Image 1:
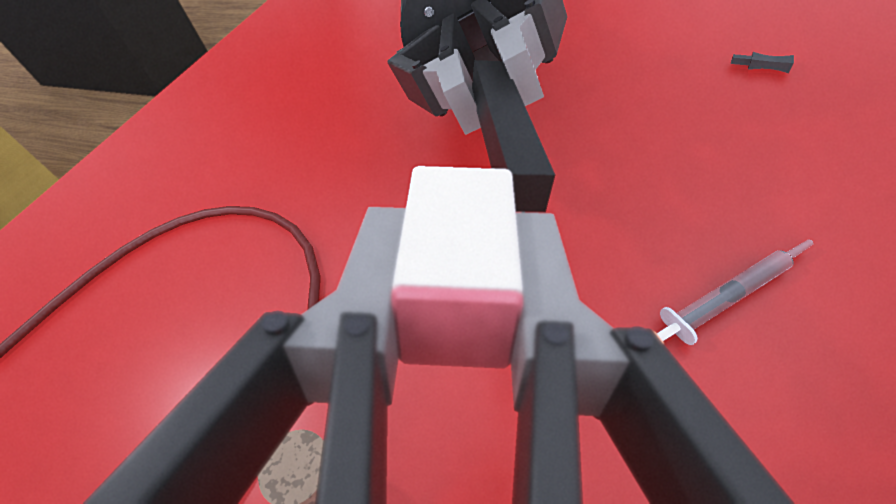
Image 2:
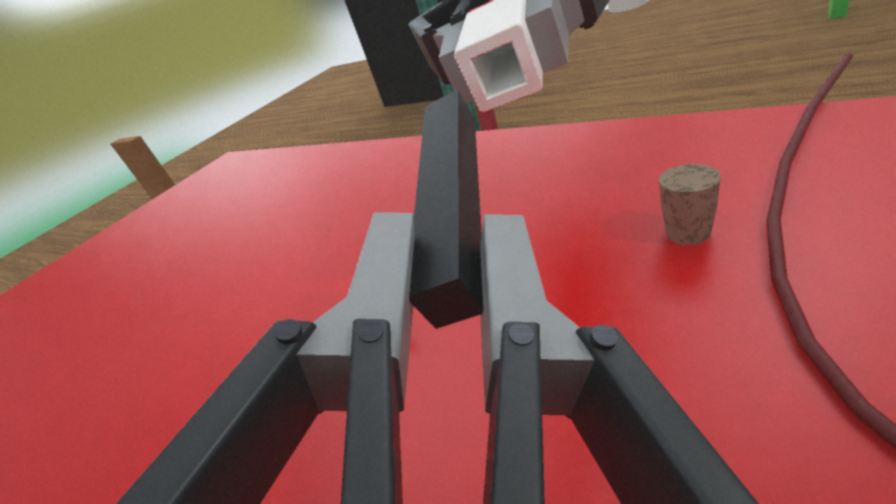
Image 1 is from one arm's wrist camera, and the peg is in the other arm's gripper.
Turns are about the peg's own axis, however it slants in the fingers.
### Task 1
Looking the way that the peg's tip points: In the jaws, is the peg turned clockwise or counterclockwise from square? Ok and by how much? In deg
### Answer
counterclockwise, 30°

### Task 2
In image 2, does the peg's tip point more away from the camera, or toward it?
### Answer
away

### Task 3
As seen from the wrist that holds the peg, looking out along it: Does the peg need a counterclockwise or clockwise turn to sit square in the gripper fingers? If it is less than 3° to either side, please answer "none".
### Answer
clockwise

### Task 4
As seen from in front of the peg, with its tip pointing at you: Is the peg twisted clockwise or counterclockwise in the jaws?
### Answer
clockwise
